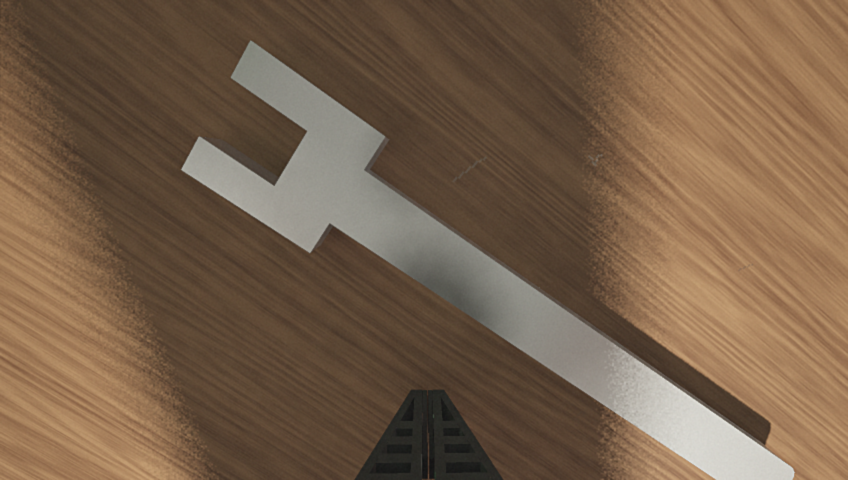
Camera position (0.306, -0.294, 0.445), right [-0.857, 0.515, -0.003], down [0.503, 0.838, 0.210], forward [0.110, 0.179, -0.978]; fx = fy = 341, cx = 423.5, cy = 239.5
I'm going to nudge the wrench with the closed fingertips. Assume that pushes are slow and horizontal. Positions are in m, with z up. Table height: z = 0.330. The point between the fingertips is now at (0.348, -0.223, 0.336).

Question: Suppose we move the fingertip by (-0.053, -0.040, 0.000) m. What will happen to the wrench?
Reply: It slides, and turns clockwise by about 10° (seen from above).

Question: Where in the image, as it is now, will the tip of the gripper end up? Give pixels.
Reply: (504, 233)

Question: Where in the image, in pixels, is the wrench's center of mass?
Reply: (502, 298)
